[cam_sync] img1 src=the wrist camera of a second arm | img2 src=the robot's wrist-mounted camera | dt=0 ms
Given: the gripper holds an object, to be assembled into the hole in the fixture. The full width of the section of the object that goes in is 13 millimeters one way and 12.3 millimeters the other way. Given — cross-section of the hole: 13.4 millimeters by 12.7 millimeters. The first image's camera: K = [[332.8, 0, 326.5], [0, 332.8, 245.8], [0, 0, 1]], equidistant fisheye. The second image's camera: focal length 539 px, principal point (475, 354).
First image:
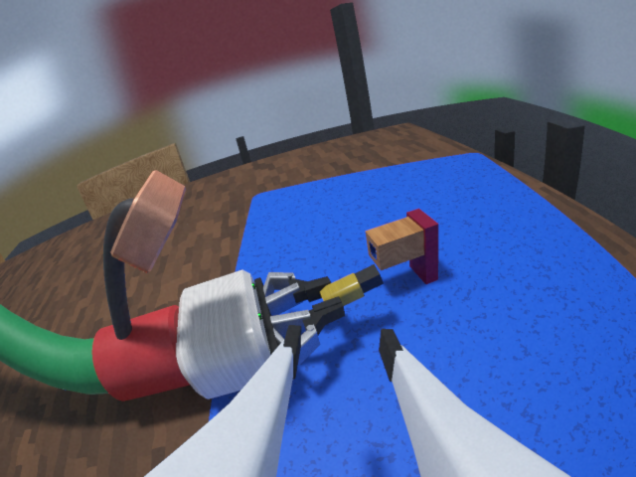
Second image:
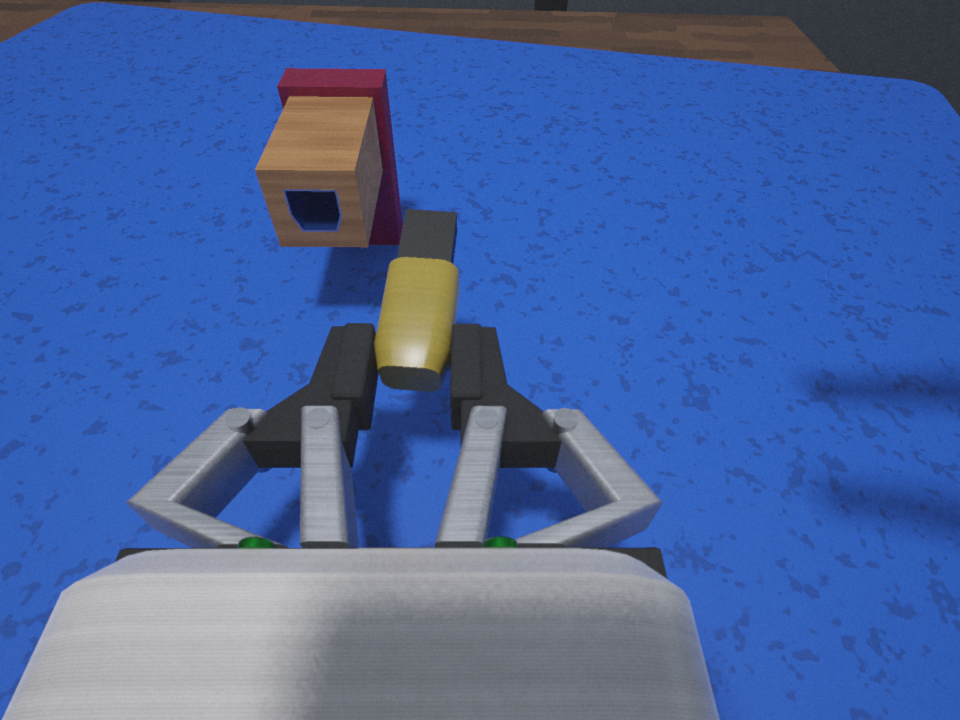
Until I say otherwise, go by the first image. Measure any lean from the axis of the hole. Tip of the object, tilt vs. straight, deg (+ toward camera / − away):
11°
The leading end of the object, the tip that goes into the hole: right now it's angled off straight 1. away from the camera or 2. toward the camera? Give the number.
2
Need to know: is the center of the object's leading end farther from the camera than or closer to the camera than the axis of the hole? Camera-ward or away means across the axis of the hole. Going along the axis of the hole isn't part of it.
closer
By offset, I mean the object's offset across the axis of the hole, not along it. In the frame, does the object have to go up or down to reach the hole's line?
It has to go up in the frame.
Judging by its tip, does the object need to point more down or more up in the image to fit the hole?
down
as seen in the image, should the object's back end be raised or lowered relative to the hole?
it should be raised.
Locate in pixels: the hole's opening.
(372, 250)
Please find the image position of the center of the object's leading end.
(379, 274)
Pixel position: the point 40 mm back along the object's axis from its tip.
(330, 298)
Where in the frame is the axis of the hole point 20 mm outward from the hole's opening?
(350, 258)
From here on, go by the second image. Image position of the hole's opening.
(315, 211)
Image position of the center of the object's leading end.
(432, 225)
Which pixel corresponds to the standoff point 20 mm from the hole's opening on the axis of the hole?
(300, 258)
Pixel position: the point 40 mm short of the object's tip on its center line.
(413, 359)
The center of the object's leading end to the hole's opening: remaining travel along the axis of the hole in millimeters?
9 mm
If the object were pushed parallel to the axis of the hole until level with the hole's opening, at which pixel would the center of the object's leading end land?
(434, 205)
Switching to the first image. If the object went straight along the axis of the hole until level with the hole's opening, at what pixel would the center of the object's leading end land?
(390, 270)
